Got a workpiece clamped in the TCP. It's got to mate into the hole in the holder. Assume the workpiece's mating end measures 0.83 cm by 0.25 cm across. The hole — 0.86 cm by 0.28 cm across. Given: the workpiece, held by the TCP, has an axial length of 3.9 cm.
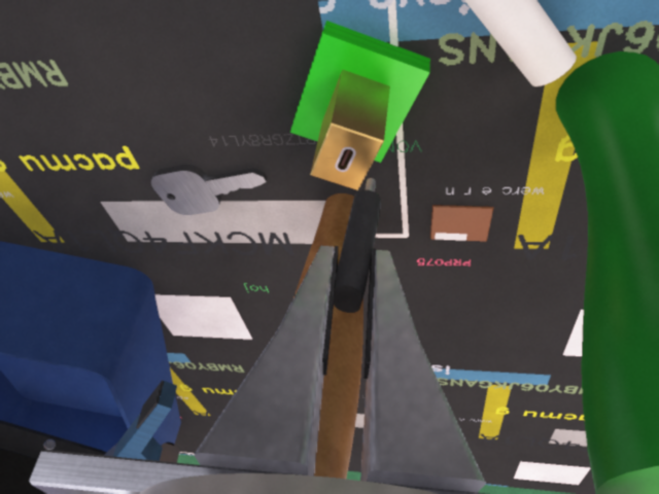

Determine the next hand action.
Tilt the workpiece's back end 3° right, pivoting on its tip. Roll it 17° clockwise, as seen from its back end. Move the workpiece 8.4 mm left and 3.8 mm towards the camera. Then slide it straight in.
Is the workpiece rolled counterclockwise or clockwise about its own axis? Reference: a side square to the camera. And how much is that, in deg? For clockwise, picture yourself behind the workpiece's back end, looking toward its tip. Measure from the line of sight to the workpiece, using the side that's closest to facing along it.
Counterclockwise, 4°
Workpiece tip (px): [370, 188]
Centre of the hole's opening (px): [345, 159]
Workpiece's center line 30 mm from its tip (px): [353, 271]
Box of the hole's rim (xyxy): [337, 148, 353, 169]
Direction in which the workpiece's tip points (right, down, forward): [0.19, -0.76, 0.62]
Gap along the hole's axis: 6.2 mm
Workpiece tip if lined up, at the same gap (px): [342, 174]
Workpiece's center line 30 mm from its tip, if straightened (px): [360, 273]
